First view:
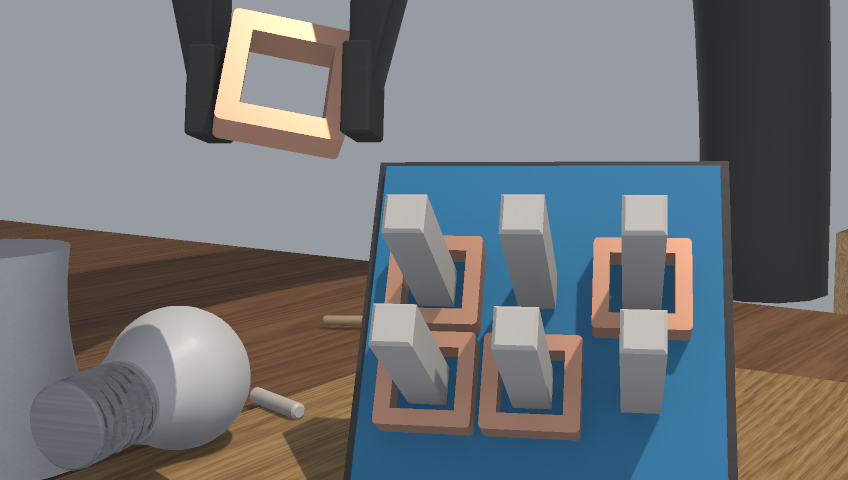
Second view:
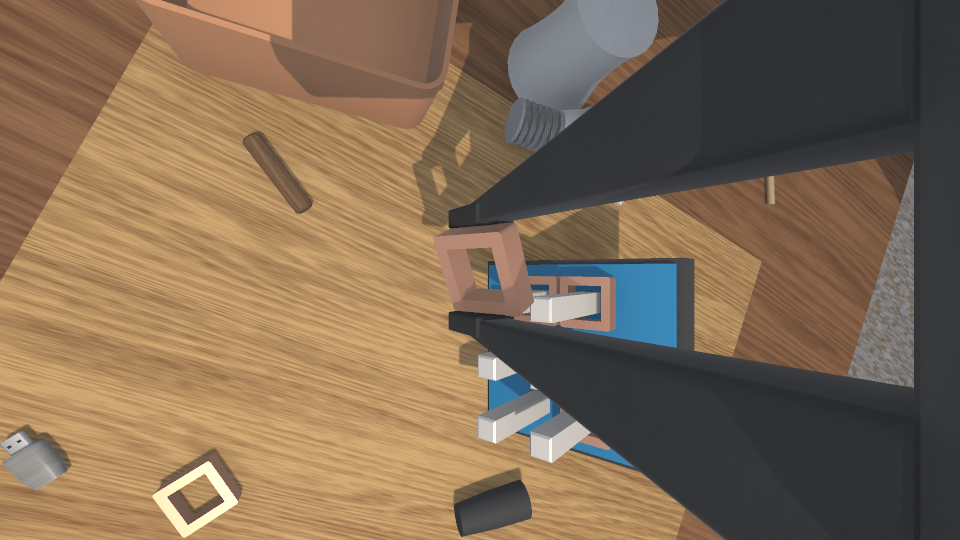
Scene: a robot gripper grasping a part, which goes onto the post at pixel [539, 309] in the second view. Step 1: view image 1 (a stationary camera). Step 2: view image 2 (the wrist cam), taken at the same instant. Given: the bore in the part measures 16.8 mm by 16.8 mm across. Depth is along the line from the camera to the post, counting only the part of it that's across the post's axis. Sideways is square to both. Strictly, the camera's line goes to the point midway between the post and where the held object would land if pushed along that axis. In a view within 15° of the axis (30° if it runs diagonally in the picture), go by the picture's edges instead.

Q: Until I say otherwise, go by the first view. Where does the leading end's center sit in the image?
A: [284, 94]
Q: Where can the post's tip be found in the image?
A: [403, 212]
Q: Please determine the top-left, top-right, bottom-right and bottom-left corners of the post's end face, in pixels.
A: [387, 195], [422, 196], [419, 228], [384, 228]
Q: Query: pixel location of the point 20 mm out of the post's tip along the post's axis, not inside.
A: [386, 172]
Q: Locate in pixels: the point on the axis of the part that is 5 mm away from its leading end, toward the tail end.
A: [286, 82]
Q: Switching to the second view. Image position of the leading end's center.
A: [491, 264]
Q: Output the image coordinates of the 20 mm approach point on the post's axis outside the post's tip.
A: [511, 314]
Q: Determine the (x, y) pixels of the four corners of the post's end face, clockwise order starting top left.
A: [530, 298], [549, 299], [549, 321], [530, 319]
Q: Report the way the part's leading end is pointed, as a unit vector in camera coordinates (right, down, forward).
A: [0.57, -0.39, 0.72]
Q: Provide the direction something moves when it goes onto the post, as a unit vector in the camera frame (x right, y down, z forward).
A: [0.63, 0.00, 0.78]
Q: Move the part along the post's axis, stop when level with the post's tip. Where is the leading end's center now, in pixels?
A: [555, 265]
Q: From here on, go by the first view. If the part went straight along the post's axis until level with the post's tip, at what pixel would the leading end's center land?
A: [334, 185]
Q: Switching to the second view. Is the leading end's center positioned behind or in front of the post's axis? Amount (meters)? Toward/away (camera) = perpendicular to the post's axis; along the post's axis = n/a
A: 0.009 m in front
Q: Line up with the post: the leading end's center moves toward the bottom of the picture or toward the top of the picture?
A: Down
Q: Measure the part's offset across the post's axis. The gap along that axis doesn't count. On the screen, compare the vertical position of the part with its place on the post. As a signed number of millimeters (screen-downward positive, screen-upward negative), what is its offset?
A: -17 mm
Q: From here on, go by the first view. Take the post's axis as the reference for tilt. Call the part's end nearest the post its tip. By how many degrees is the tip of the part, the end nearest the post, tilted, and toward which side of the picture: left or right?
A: 20.0° to the left
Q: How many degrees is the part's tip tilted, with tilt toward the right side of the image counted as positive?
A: -20.0°
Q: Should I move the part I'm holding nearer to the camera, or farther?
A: I should move it nearer.
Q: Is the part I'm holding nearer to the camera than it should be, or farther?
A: It's farther than it should be.
